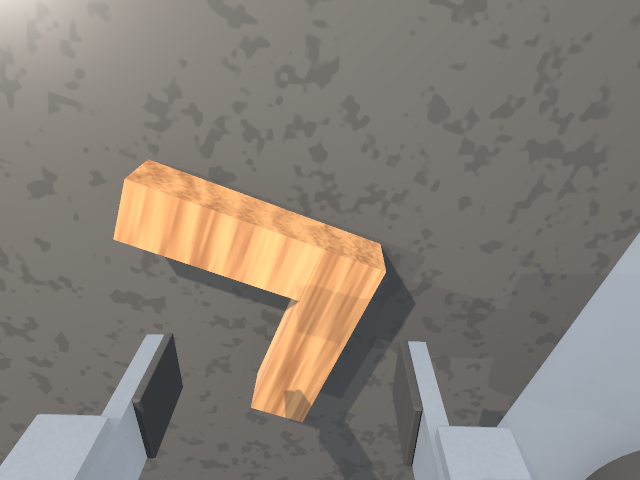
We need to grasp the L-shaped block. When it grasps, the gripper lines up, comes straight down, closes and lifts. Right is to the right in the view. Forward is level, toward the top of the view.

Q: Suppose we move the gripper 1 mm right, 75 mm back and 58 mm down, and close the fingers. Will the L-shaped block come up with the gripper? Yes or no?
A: Yes
